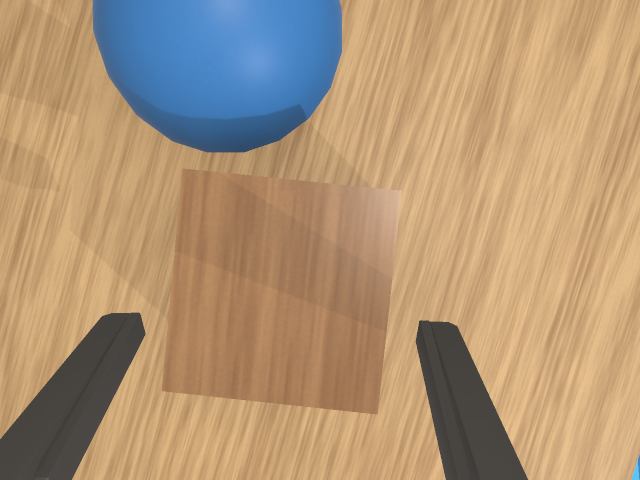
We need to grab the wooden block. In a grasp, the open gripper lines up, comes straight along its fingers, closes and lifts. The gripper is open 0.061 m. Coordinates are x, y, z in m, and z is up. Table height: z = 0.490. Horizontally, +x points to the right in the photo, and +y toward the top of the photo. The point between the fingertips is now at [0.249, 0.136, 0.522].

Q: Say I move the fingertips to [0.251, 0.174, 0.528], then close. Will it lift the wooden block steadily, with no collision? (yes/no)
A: no
